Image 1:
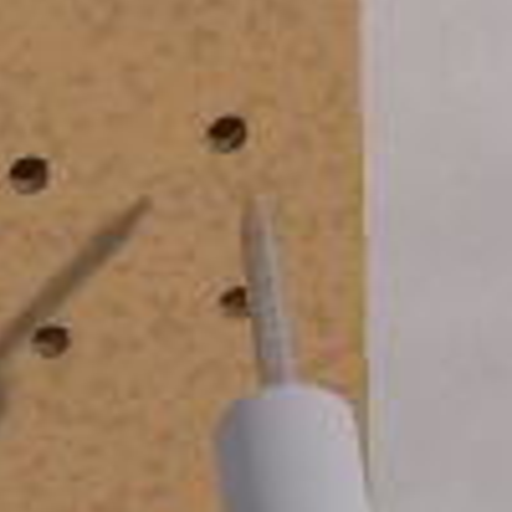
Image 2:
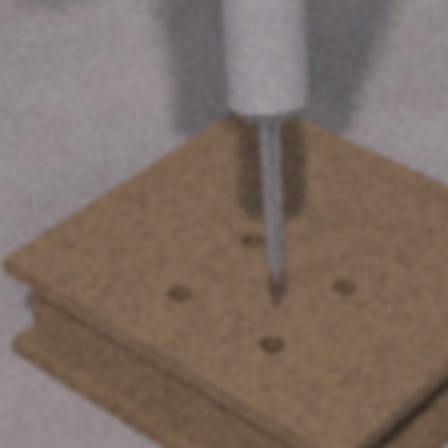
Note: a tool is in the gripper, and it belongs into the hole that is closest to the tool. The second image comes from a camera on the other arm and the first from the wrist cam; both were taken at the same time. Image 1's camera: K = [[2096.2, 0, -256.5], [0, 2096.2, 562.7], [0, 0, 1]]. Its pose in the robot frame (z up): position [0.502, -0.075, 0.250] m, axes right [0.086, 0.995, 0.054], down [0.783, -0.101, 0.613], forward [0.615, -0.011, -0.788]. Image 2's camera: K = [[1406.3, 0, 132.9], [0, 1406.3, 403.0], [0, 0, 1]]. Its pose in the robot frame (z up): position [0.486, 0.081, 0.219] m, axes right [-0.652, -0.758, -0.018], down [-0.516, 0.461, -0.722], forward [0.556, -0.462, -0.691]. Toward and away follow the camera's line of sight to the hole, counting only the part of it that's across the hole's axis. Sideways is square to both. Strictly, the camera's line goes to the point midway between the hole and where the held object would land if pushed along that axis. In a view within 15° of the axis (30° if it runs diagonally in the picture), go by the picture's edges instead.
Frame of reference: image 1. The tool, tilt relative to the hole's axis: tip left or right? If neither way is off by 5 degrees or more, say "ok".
right
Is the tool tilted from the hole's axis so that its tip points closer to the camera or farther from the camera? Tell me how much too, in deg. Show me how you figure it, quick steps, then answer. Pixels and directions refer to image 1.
Tip at (249, 197)
30 mm back along its center line: (289, 473)
If it were straight, that would be at (350, 394)
The difference has a component of 54.2 px farther from the camera
At about 10.62 px/mm, that's 54.2 / 10.62 = 5.1 mm
Its back end leans asin(5.1 / 30) = 10° that way, so its tip points closer to the camera
So: 10 degrees closer
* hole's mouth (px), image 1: (227, 134)
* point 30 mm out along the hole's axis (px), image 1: (319, 312)
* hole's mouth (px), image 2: (271, 344)
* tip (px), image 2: (276, 283)
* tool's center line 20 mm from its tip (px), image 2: (270, 145)
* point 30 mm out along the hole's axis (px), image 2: (283, 170)
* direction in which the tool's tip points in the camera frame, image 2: [0.09, 0.88, 0.47]
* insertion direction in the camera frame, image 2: [0.02, 0.72, 0.69]
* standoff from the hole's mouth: 10.6 mm
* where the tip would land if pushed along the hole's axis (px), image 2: (272, 341)
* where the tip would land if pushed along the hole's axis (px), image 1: (219, 139)
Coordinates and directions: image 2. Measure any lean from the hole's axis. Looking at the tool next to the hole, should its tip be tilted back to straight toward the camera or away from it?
Its tip should be tilted back away from the camera.
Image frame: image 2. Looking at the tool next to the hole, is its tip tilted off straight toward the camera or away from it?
Its tip is tilted off toward the camera.
